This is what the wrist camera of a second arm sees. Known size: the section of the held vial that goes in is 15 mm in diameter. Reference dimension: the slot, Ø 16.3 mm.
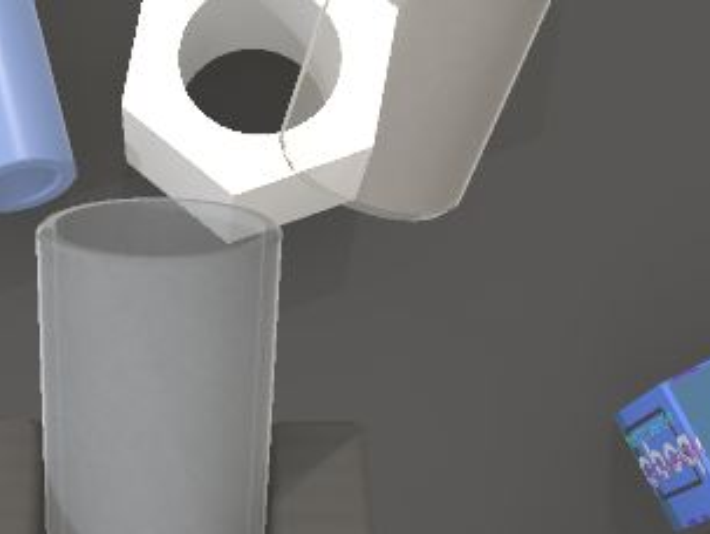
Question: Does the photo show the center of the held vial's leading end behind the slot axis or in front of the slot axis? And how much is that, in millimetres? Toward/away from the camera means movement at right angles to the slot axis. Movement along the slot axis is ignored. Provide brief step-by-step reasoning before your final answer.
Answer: Tip at [366, 175], slot at [158, 225]
Gap along the axis ≈ 2.9 mm
Pushed straight in, it lands at [362, 213]
Its miss has a component of 17.6 px away from the viewer
Scale that way ≈ 3.22 px/mm
Offset = 17.6 / 3.22 = 5.5 mm
Answer: 5.5 mm behind

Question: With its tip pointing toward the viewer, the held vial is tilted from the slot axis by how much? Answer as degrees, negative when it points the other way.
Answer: -12

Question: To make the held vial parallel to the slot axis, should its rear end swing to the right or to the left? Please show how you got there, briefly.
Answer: Tip at [366, 175]
10 mm back along its center line: [415, 51]
If it were straight, that would be at [378, 39]
The difference has a component of 36.0 px to the right
At about 13.74 px/mm, that's 36.0 / 13.74 = 2.6 mm
Its rear end leans asin(2.6 / 10) = 15° that way, so its tip points to the left
Answer: Left

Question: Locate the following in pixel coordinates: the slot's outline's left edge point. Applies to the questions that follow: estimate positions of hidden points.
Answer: [53, 223]

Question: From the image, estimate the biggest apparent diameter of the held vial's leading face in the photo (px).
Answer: 172

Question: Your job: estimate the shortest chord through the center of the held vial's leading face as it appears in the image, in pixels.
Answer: 68

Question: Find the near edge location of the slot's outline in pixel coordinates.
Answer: [149, 254]

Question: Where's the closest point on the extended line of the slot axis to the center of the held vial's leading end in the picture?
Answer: [159, 187]
